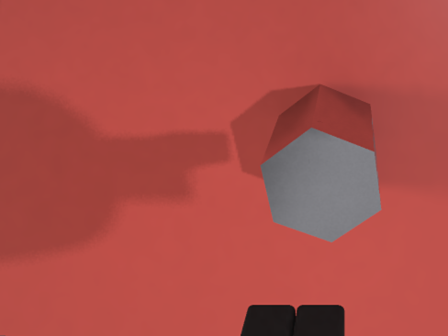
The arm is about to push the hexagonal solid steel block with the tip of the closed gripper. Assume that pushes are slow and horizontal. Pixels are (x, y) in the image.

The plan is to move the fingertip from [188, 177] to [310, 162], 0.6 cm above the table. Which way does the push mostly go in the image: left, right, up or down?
right

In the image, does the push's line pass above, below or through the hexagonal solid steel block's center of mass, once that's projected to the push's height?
Below it

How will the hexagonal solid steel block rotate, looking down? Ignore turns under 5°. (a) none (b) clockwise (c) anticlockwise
c
